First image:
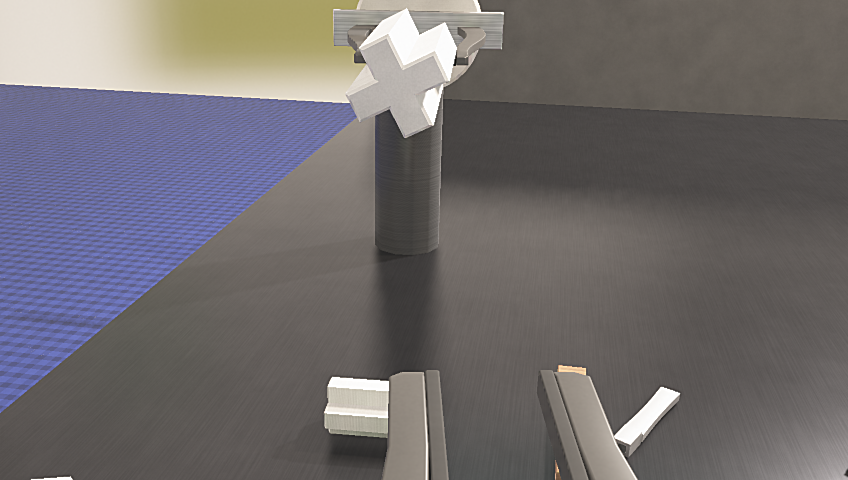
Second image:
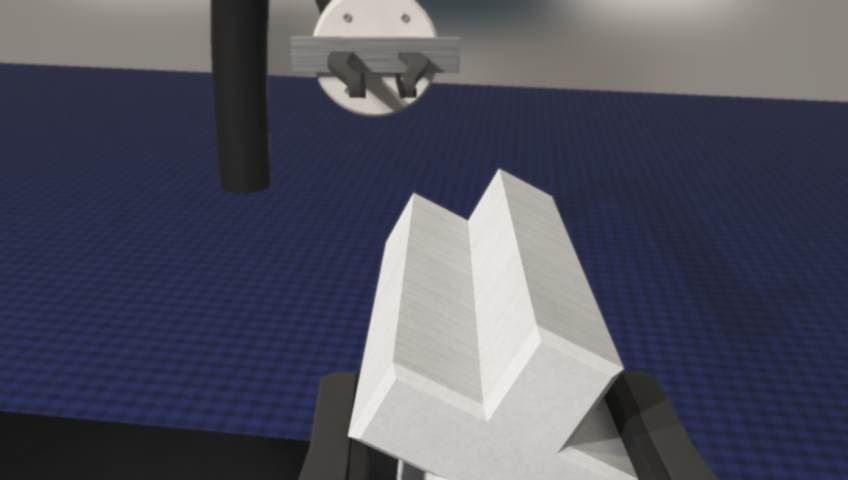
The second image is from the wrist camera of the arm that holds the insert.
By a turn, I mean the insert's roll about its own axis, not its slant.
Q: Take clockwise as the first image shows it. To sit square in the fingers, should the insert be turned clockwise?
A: yes
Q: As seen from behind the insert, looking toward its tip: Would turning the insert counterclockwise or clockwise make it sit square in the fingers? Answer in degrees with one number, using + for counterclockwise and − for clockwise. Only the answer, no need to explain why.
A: 27
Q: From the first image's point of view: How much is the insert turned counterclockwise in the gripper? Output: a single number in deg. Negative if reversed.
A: 27
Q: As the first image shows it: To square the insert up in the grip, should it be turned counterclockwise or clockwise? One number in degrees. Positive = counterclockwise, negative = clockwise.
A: -27
